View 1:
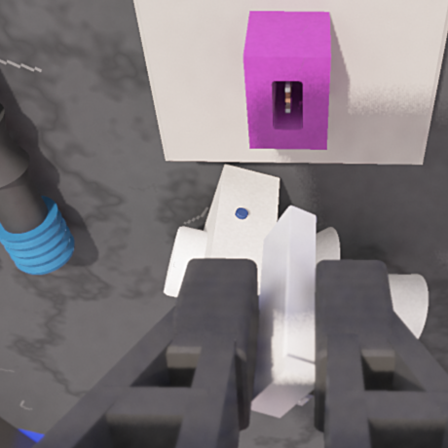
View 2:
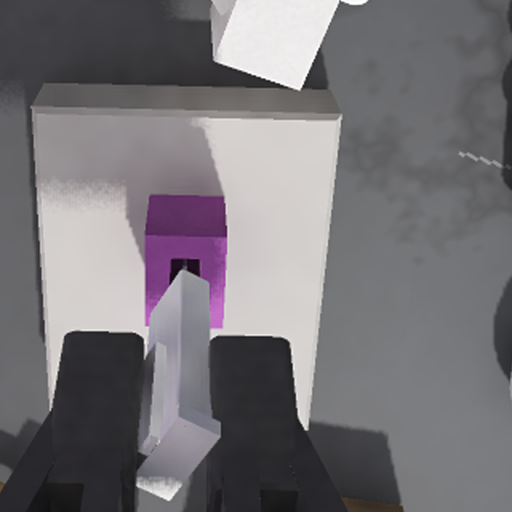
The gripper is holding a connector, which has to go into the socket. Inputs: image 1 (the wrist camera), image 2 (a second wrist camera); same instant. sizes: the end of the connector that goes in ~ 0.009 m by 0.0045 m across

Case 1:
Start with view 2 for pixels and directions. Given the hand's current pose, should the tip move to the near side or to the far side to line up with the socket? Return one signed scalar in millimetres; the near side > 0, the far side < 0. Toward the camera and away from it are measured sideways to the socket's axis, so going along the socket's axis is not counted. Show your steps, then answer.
View 2: tip at [179, 298], socket at [184, 283]
View 1: tip at [289, 227], socket at [287, 106]
Let g be the gap along the axis, d the offset away from view 2's camera, and s the offset to the right in view 2
s ≈ -0.7 mm
In view 2 it looks 2.0 mm out along the axis: 0.56 g + 0.83 d = 2.0
In view 1 it looks 18.0 mm out along the axis: 0.58 g - 0.81 d + 0.04 s = 18.0
Solving: g = 17.7 mm, d = -9.6 mm
Final answer: -9.6
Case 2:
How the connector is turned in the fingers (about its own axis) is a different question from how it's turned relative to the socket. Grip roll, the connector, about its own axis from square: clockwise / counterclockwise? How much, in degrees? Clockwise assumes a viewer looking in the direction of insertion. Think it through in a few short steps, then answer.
Across its tip, its midline runs from [165, 291] to [193, 305]
Square in the fingers, that would run from [163, 297] to [195, 298]
So it's rolled about 29° clockwise
Final answer: clockwise, 29°
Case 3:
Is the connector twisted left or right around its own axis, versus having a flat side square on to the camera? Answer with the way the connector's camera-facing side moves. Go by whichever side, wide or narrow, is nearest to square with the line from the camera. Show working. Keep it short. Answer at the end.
Across its tip, its midline runs from [165, 291] to [193, 305]
Square to the camera, that would run from [163, 297] to [195, 298]
So it's rolled about 29° right
Final answer: right
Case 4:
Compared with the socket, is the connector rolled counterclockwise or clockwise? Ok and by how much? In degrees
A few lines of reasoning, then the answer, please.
Across its tip, its midline runs from [165, 291] to [193, 305]
Matched to the socket, that would run from [163, 297] to [195, 298]
So it's rolled about 29° clockwise
Final answer: clockwise, 29°
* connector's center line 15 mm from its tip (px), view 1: [285, 307]
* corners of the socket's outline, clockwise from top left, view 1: [271, 80], [303, 81], [302, 130], [273, 129]
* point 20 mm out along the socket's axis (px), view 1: [282, 191]
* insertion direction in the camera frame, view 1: [0.02, -0.74, 0.68]
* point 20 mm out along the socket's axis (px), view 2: [182, 365]
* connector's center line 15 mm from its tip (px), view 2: [176, 372]
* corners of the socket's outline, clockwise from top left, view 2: [170, 258], [200, 259], [199, 307], [169, 306]
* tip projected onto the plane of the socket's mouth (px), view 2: [181, 232]
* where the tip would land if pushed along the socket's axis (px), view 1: [292, 152]
